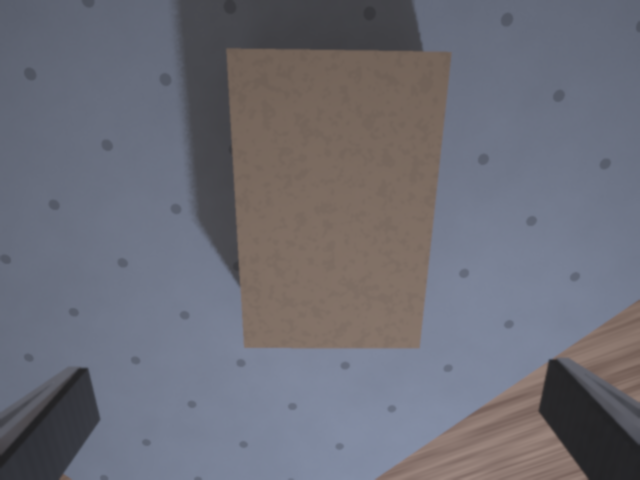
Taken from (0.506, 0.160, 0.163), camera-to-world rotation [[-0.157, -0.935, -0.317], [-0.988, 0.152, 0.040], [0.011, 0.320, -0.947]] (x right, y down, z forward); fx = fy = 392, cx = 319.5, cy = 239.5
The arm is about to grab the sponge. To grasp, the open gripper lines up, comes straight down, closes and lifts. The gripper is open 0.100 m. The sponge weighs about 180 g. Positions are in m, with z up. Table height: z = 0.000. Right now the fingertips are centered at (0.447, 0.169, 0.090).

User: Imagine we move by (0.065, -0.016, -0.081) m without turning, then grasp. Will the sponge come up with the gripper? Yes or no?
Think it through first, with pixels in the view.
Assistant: Open fingertips: (195, 87) and (469, 84)
Their height above the table: 0.009 m
Way in: clear.
The fingers overlap it by 0.020 m from their tips.
Width at the pads: 0.068 m
Once gripped, the pads press on it head-on.
Weight: about 180 g
Center of mass: (333, 207), 0.044 m horizontally from the middle of where it's gripped
The pads can hold that.
Answer: Yes

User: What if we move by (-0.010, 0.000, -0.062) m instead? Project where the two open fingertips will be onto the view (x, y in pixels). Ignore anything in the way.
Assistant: (191, 302) and (452, 297)

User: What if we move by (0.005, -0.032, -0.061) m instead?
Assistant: (264, 254) and (539, 250)
